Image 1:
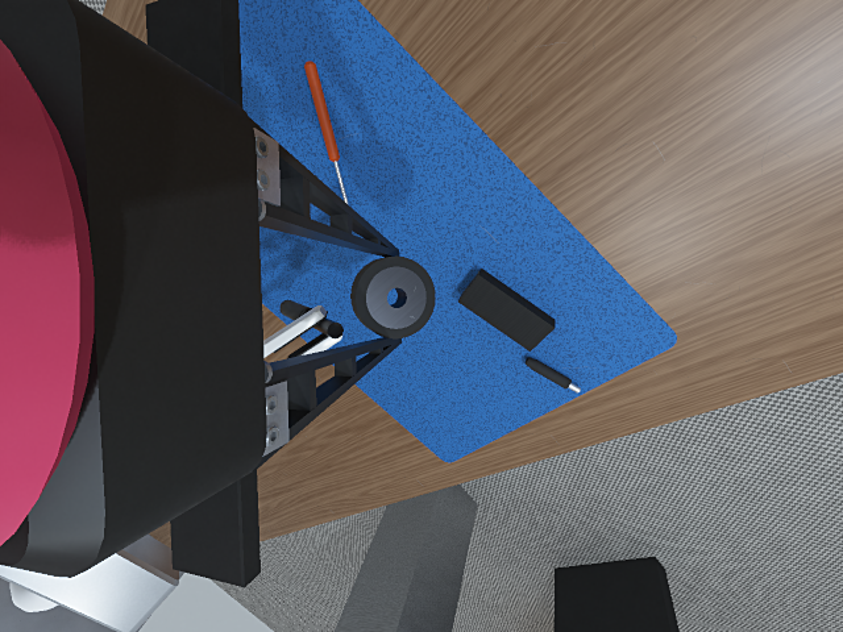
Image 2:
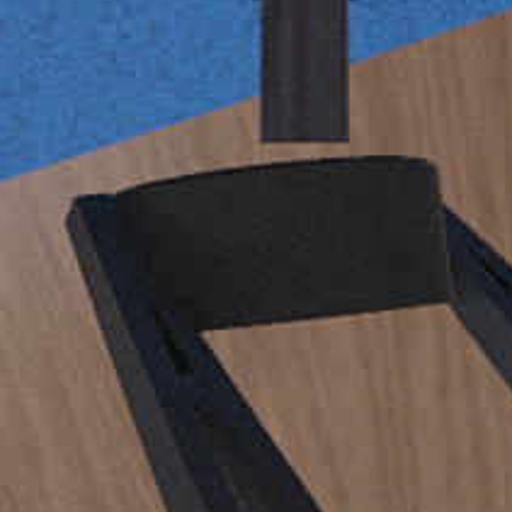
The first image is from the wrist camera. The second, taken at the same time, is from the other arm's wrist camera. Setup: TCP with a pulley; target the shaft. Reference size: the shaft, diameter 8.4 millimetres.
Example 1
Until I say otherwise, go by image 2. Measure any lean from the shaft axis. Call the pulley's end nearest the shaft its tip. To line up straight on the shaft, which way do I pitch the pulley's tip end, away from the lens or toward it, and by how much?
Toward the lens, 8°

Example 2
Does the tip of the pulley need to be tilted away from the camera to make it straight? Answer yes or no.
no

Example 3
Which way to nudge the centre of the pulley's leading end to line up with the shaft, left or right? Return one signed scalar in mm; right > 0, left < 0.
3.6

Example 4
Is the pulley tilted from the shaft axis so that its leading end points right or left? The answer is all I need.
Left

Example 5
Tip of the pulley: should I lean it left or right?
Right.

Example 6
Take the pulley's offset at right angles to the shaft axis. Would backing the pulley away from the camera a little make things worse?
Yes

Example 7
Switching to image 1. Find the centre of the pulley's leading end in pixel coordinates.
x=388, y=295

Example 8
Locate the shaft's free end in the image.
x=335, y=330

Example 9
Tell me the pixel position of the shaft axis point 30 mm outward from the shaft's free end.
x=355, y=340

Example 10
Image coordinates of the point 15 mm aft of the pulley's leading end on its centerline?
x=396, y=297

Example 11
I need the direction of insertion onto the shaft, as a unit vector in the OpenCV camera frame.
[-0.49, -0.11, 0.87]

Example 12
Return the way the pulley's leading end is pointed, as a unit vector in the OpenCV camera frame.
[-0.33, -0.11, 0.94]

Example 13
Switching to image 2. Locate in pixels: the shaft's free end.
x=304, y=143

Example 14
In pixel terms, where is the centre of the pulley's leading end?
x=270, y=183

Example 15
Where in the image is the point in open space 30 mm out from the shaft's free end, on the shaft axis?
x=304, y=453

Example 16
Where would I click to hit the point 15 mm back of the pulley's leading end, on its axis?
x=284, y=306

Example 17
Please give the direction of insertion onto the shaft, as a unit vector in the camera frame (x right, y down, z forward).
[0.00, -0.99, 0.11]

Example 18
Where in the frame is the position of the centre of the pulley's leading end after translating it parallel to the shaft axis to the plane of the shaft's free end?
x=270, y=144

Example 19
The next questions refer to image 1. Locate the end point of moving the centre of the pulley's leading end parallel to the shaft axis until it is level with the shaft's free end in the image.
x=384, y=295

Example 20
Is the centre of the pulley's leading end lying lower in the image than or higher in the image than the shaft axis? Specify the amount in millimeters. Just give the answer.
Higher, 24.8 mm

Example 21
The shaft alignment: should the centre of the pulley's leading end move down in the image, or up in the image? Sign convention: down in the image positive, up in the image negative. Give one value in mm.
24.8

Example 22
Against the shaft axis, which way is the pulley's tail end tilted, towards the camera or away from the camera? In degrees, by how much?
Towards, 10 deg
